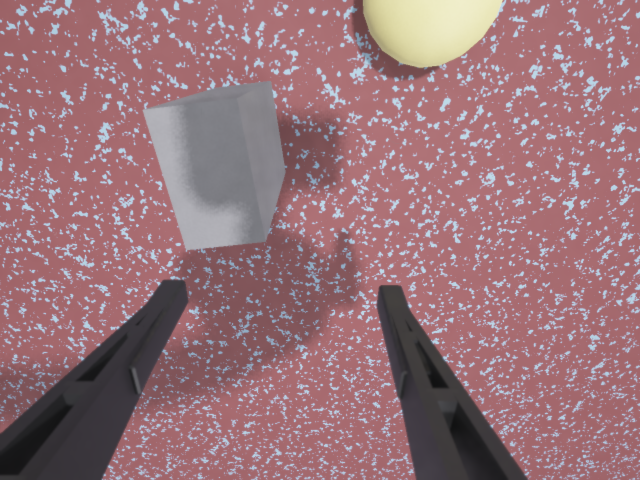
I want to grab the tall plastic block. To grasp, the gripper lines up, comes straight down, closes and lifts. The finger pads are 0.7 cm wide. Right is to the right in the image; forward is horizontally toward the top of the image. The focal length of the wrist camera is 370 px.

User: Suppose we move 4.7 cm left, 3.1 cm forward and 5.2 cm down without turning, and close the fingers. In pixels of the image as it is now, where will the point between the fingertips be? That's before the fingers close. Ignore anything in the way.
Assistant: (181, 163)

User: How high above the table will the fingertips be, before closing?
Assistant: 6.0 cm

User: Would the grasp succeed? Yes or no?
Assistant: No
